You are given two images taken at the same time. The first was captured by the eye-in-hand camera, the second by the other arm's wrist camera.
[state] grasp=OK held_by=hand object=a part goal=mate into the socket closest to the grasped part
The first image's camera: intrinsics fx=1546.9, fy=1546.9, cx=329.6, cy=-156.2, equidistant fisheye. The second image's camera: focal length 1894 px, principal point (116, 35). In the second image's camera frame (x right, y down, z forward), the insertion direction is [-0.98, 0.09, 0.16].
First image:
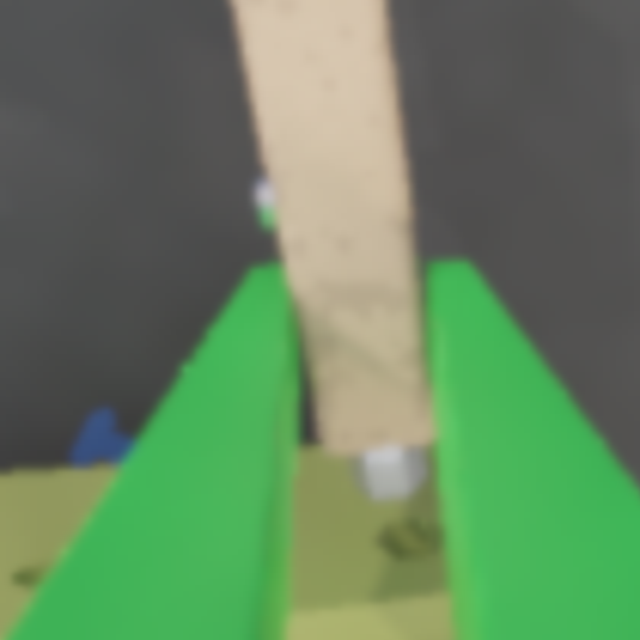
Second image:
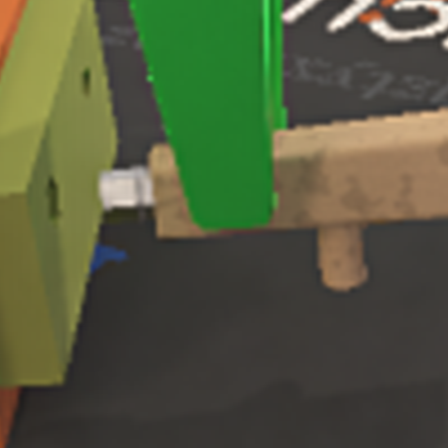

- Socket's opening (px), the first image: (411, 538)
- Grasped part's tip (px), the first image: (390, 481)
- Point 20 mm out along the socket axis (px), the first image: (401, 327)
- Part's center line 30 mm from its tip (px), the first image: (334, 140)
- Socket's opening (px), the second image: (53, 202)
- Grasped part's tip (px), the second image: (103, 198)
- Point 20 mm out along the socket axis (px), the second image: (231, 188)
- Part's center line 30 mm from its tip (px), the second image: (372, 170)
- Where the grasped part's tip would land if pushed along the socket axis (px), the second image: (56, 202)
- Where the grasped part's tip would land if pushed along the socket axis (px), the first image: (393, 535)
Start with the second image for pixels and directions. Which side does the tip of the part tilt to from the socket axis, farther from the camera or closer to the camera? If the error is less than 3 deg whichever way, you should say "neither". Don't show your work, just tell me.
Closer
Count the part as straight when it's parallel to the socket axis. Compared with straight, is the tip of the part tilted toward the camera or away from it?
The tip is tilted 5° toward the camera.
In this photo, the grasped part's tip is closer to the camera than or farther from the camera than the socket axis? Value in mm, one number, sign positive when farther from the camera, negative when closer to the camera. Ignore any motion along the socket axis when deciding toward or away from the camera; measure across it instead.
+1.6
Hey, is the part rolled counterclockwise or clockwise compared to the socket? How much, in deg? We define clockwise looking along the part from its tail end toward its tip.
Clockwise, 8 deg
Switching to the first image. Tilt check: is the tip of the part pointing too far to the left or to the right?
right
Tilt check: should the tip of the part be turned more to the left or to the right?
left
